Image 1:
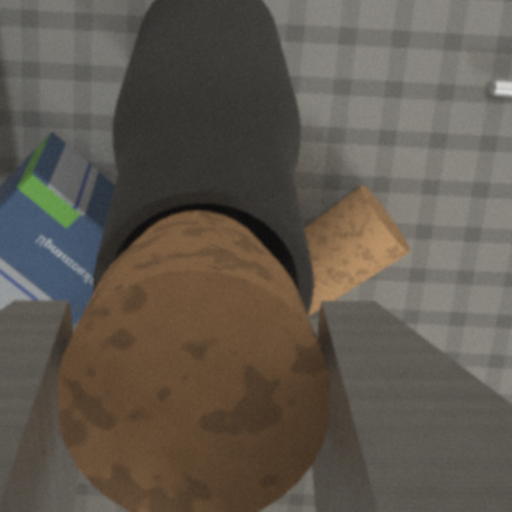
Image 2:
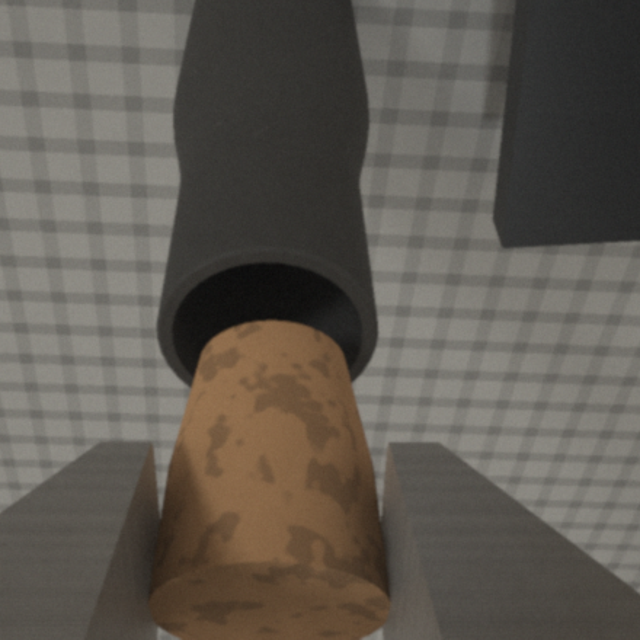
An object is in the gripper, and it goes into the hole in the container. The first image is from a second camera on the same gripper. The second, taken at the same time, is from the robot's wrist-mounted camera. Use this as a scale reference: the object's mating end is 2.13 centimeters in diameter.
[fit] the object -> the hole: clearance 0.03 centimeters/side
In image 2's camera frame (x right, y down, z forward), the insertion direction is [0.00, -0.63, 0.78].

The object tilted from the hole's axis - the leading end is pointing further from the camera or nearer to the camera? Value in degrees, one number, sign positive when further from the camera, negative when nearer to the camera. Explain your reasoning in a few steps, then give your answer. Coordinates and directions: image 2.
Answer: If it were straight, the object would be seen about 44° from end-on
It's seen about 54° from end-on
Its tail end leans 54 - 44 = 10° further from the camera, so its leading end points nearer to the camera
Answer: -10

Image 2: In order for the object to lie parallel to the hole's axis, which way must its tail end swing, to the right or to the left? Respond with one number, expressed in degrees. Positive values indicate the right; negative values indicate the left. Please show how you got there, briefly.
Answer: Leading end at (272, 366)
20 mm back along its center line: (270, 530)
If it were straight, that would be at (270, 512)
The difference has a component of 0.1 px to the left
At about 10.25 px/mm, that's 0.1 / 10.25 = 0.0 mm
Its tail end leans asin(0.0 / 20) = 0° that way
Answer: 0

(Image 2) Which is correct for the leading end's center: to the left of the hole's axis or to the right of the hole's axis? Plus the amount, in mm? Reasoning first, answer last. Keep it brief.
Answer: Leading end at (272, 366), hole at (267, 338)
Gap along the axis ≈ 2.4 mm
Pushed straight in, it lands at (272, 352)
Its miss has a component of 5.4 px to the right
Scale that way ≈ 8.65 px/mm
Offset = 5.4 / 8.65 = 0.6 mm
Answer: Right, 0.6 mm

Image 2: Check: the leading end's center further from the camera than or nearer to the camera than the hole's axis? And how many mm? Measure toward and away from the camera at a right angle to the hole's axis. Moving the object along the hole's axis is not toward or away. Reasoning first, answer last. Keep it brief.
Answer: Image 2: leading end at (272, 366), hole at (267, 338)
Image 1: leading end at (198, 283), hole at (203, 289)
Let g be the gap along the axis, d the offset away from image 2's camera, and s the offset to the right in image 2
s ≈ 0.6 mm
In image 2 it looks 3.2 mm out along the axis: 0.67 g + 0.74 d = 3.2
In image 1 it looks -0.7 mm out along the axis: 0.5 g - 0.87 d = -0.7
Solving: g = 2.4 mm, d = 2.2 mm
Answer: Further, 2.2 mm
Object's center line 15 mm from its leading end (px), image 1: (196, 337)
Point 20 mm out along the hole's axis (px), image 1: (201, 396)
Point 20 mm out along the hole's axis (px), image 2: (264, 477)
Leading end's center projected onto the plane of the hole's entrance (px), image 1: (198, 272)
